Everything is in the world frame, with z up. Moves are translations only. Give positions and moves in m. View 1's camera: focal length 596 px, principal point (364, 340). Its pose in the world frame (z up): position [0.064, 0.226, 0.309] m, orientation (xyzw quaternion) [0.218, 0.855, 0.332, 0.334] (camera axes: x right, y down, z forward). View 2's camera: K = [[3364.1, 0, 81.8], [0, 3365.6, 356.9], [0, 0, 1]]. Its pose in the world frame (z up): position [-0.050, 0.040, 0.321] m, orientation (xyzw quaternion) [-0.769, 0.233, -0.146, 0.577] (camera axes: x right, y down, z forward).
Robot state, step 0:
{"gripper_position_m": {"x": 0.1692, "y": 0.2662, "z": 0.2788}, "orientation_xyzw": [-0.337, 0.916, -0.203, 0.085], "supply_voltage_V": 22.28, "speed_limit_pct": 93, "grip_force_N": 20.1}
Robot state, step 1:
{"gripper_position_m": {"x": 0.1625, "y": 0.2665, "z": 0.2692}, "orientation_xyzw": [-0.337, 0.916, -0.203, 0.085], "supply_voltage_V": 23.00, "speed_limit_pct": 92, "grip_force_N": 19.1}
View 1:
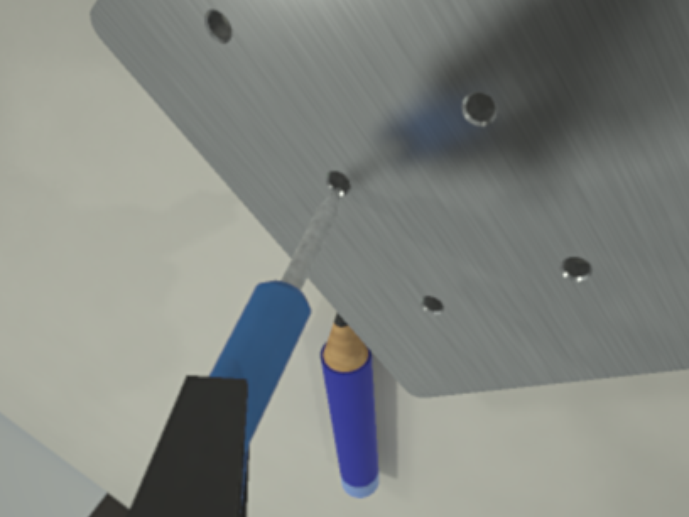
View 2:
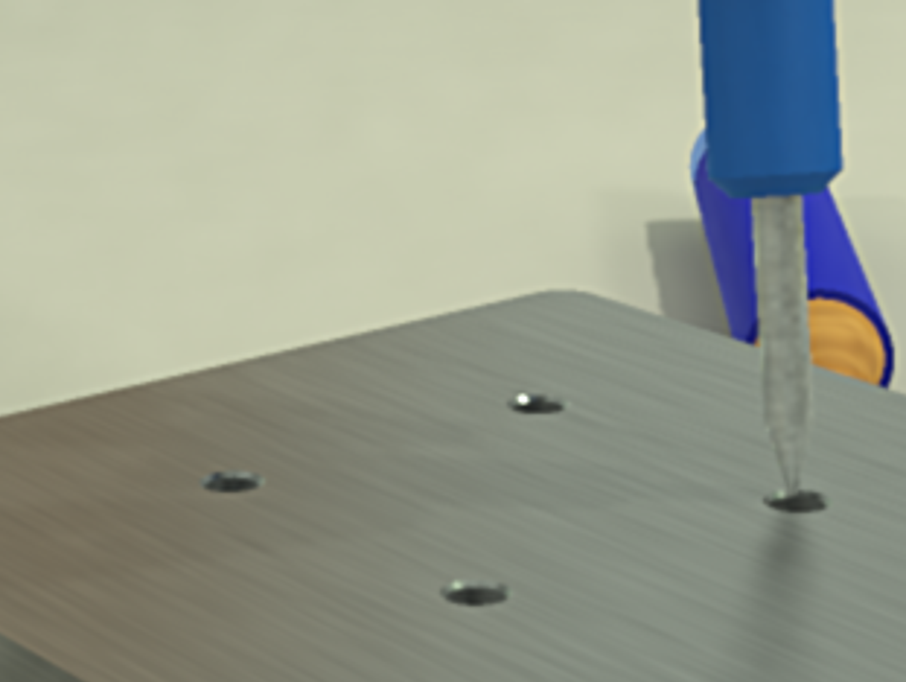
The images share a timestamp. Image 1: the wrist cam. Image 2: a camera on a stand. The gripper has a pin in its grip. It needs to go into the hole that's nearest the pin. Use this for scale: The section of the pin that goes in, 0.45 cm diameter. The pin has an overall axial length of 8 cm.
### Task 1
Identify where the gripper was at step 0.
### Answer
{"x": 0.1692, "y": 0.2662, "z": 0.2788}
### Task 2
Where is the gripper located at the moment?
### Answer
{"x": 0.1625, "y": 0.2665, "z": 0.2692}
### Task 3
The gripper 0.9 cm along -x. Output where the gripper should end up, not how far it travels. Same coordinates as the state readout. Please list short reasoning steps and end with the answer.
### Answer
Now at {"x": 0.1625, "y": 0.2665, "z": 0.2692}
Move by {"x": -0.0090, "y": 0.0000, "z": 0.0000}
x: 0.1625 - 0.0090 = 0.1535
y: 0.2665 + 0.0000 = 0.2665
z: 0.2692 + 0.0000 = 0.2692
=> {"x": 0.1535, "y": 0.2665, "z": 0.2692}
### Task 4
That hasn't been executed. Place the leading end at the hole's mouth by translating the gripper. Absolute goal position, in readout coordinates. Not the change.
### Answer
{"x": 0.1621, "y": 0.2655, "z": 0.2690}
